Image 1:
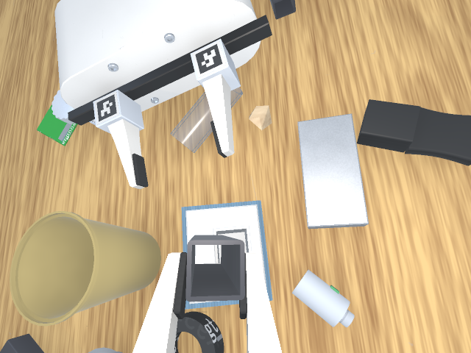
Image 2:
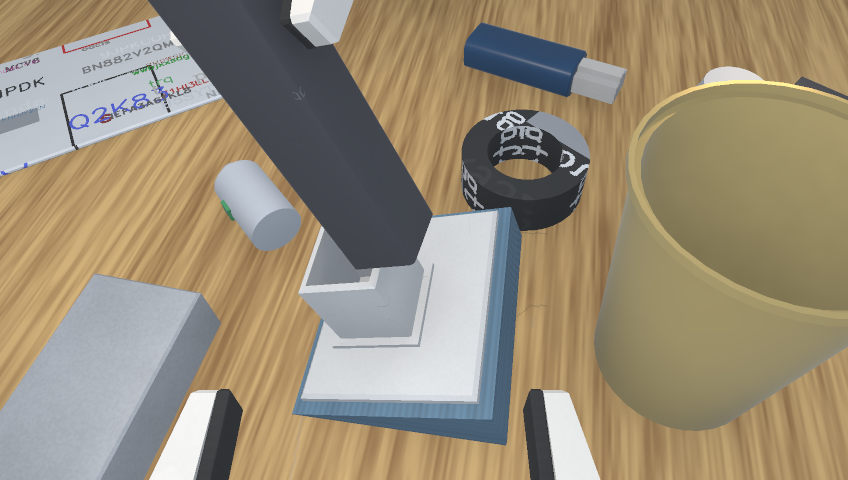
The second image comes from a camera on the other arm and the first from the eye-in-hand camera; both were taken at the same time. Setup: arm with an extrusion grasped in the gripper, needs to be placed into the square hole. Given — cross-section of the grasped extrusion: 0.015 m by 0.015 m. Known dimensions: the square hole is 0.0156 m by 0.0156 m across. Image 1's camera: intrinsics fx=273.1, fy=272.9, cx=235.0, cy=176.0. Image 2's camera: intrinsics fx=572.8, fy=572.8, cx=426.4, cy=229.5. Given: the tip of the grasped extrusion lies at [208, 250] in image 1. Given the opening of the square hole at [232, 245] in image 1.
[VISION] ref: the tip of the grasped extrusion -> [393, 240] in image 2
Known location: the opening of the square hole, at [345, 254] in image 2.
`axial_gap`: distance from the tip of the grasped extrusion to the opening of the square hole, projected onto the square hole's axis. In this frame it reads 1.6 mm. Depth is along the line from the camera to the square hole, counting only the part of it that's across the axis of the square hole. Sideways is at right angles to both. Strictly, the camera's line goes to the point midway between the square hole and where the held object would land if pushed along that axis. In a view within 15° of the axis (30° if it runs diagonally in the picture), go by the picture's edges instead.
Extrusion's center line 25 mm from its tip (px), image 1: [210, 255]
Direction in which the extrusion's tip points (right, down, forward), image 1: [-0.13, 0.19, 0.97]
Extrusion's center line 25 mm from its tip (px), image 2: [333, 150]
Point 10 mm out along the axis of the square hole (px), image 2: [324, 226]
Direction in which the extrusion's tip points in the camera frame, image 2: [0.42, 0.68, 0.61]
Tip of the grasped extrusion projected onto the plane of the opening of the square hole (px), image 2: [396, 244]
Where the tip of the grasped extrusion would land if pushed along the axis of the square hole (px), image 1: [208, 250]
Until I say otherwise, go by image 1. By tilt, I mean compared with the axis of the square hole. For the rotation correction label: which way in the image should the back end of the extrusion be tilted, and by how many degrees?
Left, 6°
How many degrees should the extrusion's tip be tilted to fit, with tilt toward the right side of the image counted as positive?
6°
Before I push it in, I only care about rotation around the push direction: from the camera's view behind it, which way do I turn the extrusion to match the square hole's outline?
Counterclockwise
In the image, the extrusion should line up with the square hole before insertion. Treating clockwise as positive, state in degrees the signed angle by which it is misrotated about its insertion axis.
+5°
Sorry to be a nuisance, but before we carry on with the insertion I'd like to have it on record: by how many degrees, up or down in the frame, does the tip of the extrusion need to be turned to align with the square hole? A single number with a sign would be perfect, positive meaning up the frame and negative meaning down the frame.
-5°
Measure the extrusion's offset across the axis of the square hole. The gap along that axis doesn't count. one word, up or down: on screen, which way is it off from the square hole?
down
